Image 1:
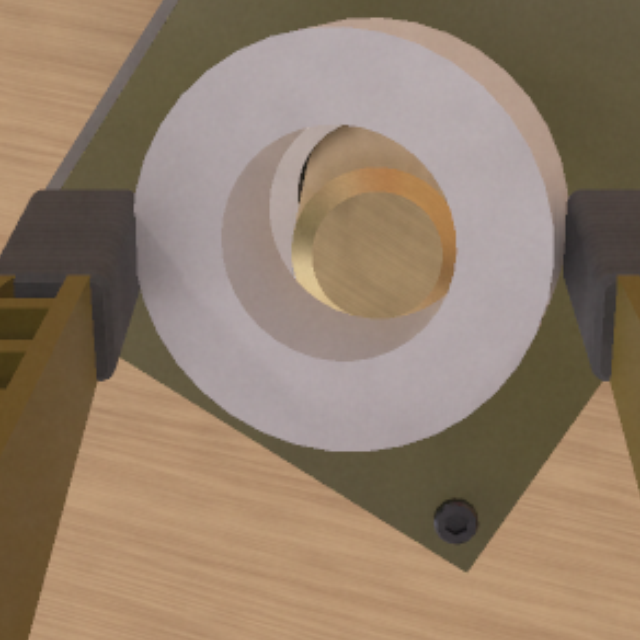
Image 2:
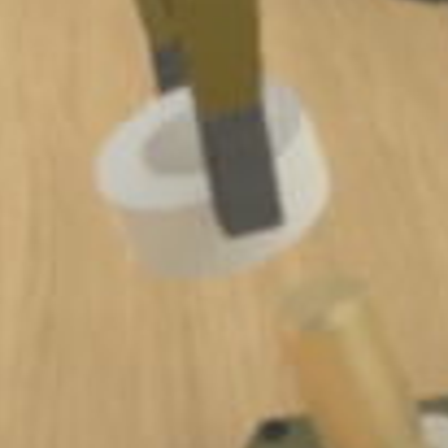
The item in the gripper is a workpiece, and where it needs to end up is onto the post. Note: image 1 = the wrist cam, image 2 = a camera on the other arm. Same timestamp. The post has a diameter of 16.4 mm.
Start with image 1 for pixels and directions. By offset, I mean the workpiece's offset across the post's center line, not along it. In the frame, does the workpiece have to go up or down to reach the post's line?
It has to go down in the frame.

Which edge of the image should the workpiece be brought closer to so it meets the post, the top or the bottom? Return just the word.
bottom
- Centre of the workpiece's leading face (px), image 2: x=227, y=209
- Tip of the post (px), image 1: x=377, y=256

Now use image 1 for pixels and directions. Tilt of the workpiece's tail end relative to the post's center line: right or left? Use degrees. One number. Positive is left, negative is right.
12

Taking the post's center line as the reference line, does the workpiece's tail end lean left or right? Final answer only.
Left
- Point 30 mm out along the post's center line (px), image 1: x=382, y=335
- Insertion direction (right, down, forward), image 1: [0.00, -0.18, 0.98]
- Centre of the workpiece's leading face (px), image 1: x=374, y=213
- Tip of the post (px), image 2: x=317, y=295

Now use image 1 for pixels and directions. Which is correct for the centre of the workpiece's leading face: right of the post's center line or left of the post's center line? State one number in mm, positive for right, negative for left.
-0.6

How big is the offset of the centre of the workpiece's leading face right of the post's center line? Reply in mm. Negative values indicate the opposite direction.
-0.6
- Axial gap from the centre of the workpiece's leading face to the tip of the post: 19.9 mm
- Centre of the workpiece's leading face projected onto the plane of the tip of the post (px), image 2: x=273, y=318
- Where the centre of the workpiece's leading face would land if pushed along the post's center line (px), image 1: x=371, y=176
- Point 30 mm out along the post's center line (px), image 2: x=248, y=128
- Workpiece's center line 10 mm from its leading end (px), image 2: x=205, y=157
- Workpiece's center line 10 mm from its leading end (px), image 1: x=347, y=235

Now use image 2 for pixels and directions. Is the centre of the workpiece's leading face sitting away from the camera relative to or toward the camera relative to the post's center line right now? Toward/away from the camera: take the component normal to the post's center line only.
Toward

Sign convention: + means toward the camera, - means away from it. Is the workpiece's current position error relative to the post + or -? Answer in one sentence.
The error is +.

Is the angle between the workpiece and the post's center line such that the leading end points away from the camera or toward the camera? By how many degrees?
Away, 12°

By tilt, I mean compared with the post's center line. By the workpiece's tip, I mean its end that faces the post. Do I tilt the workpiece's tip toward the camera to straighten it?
Yes.
